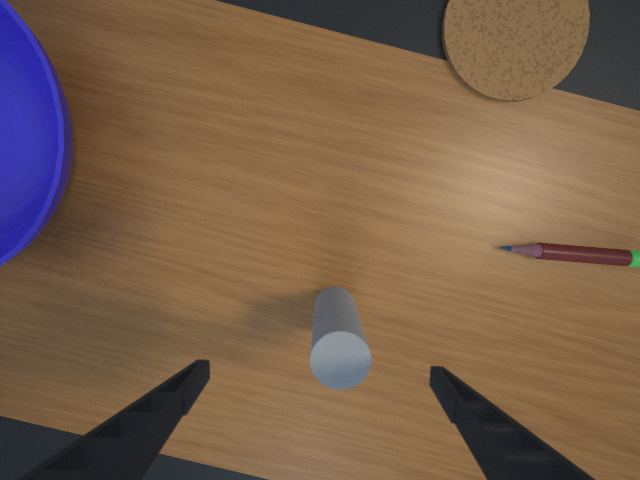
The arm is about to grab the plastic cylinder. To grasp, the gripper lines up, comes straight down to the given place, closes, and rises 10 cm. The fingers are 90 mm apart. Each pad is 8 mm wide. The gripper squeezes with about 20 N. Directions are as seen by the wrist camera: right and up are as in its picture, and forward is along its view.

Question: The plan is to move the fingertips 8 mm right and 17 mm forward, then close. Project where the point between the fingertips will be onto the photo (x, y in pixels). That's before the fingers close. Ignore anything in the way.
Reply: (336, 358)

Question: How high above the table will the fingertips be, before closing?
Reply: 77 mm

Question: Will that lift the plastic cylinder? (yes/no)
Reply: yes

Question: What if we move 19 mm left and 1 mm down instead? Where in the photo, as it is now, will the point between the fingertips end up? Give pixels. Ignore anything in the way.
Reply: (271, 375)

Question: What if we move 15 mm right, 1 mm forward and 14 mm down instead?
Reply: (355, 406)

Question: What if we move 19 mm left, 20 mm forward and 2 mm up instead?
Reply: (279, 351)

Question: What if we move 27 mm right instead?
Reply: (386, 372)

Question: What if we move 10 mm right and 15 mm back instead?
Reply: (346, 388)

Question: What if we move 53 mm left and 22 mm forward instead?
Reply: (207, 353)

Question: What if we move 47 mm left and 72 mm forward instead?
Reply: (244, 326)
